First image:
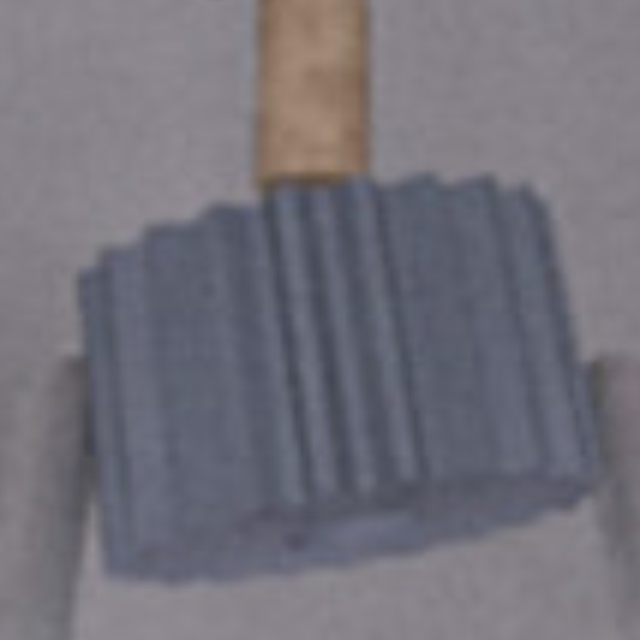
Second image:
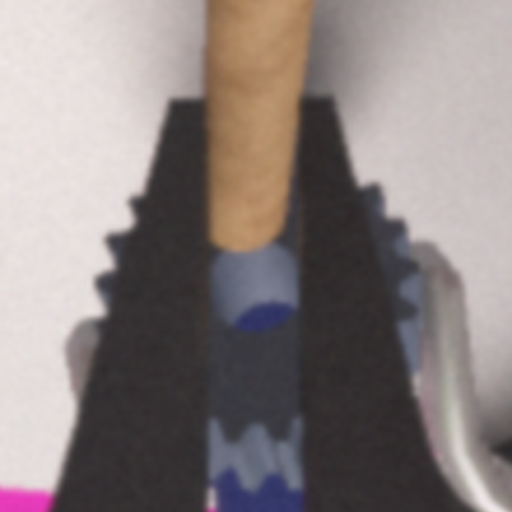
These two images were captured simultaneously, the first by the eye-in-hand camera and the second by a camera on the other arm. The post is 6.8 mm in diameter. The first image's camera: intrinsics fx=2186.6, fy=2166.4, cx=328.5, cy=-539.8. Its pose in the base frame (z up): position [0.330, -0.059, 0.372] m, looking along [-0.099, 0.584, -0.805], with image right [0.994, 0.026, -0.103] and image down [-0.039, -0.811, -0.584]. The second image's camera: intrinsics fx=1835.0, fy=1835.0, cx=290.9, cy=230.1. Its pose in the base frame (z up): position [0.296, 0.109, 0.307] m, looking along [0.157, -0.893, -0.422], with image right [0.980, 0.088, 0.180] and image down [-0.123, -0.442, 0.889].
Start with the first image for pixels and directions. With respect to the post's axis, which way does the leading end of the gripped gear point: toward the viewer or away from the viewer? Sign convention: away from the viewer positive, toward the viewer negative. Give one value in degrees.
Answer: 0
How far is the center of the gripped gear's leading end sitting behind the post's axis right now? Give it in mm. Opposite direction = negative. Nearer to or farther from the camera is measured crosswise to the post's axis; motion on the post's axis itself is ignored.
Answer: -4.4
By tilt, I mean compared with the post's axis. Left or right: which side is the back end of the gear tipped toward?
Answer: Right
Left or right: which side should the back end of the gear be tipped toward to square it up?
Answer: Left
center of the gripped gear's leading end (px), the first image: [314, 250]
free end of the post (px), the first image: [313, 187]
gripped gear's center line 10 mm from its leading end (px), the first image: [343, 441]
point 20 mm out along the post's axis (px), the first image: [313, 567]
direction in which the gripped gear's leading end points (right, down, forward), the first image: [-0.16, -0.81, 0.56]
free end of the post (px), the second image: [241, 211]
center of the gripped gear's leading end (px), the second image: [255, 285]
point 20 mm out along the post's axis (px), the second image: [232, 309]
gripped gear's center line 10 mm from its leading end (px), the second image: [266, 326]
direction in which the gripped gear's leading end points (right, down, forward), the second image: [-0.08, -0.37, -0.92]
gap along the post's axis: 4.7 mm
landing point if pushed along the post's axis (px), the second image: [257, 261]
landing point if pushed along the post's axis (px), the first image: [314, 164]
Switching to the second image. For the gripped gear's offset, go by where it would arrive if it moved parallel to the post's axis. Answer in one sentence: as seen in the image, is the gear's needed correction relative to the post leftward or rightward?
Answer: Its needed correction is leftward.
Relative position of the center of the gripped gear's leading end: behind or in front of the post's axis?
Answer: in front
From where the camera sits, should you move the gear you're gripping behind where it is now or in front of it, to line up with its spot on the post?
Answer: Behind
